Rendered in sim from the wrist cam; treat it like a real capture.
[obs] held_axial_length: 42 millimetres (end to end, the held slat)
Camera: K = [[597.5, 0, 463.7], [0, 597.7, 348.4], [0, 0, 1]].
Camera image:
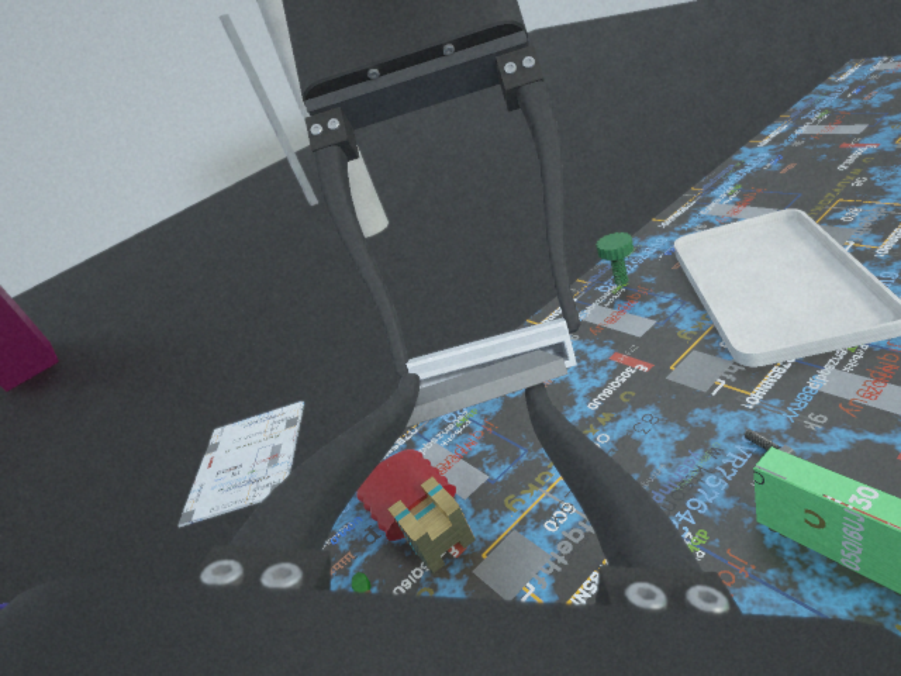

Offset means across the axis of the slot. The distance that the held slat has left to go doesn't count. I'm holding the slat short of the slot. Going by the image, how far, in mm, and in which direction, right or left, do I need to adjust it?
7.9 mm, right
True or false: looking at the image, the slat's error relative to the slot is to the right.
False
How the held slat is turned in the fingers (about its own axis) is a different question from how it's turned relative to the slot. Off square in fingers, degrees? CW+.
-21°
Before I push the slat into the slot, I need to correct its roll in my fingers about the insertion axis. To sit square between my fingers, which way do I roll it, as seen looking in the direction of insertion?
Clockwise
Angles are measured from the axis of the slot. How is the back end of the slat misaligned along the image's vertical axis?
Tilted up
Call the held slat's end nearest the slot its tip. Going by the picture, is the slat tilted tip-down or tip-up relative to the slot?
tip-down
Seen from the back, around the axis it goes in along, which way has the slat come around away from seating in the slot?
Counterclockwise
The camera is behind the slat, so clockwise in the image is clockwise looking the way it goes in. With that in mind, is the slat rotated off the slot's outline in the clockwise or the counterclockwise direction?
It's rotated off in the counterclockwise direction.
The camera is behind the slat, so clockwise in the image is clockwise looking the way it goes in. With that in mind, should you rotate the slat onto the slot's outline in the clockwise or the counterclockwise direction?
Rotate it in the clockwise direction.
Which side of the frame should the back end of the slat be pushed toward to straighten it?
Left
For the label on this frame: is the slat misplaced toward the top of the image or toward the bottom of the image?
Bottom
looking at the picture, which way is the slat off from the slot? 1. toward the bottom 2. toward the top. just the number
1
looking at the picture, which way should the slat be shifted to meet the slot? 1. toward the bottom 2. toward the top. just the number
2
